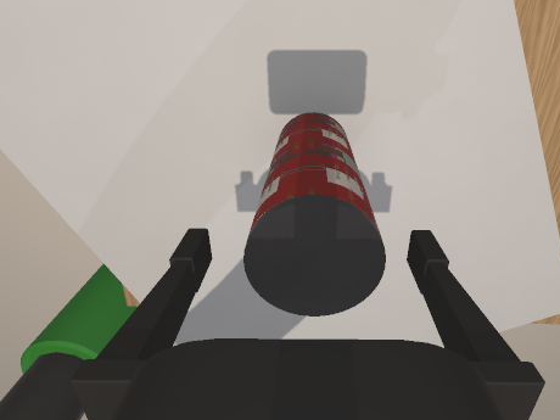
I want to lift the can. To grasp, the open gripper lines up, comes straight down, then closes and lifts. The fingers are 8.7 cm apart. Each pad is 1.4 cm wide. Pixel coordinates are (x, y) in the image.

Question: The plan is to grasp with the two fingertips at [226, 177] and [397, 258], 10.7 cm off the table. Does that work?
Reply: Yes
